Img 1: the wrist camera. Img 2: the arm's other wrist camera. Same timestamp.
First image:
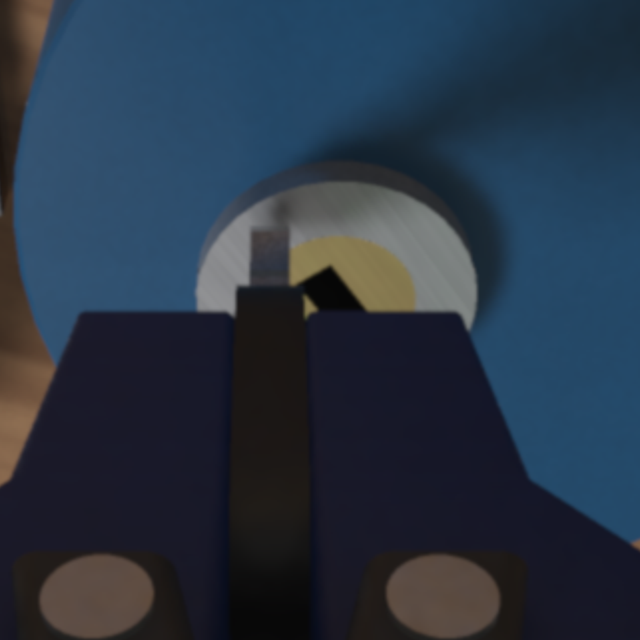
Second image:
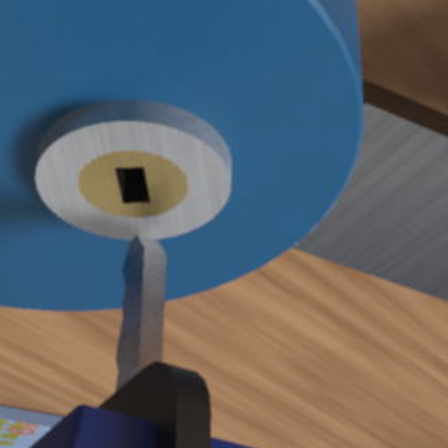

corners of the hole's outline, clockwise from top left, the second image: (114, 167), (144, 166), (150, 202), (122, 203)
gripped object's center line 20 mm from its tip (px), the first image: (269, 414)

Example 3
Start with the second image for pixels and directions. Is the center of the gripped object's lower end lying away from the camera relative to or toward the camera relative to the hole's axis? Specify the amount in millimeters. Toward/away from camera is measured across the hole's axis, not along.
away, 8 mm

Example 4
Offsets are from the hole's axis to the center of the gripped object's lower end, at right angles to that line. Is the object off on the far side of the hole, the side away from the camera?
Yes
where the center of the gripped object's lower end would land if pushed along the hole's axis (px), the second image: (144, 230)
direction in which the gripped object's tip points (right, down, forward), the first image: [0.00, -0.63, 0.78]
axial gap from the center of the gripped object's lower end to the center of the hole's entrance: 2 mm
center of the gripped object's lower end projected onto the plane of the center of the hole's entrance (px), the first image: (269, 225)
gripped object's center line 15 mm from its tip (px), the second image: (138, 356)

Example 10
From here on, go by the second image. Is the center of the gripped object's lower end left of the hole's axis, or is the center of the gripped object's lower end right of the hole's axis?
right

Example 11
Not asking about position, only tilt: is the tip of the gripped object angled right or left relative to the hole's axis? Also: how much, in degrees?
0.0°
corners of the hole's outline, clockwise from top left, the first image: (295, 283), (330, 263), (376, 321), (341, 340)
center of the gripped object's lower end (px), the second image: (143, 241)
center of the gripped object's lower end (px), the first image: (269, 237)
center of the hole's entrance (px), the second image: (133, 185)

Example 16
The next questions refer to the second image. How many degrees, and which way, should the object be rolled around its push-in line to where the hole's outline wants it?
34.5° counterclockwise.

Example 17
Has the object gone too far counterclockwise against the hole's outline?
No
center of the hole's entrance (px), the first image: (336, 302)
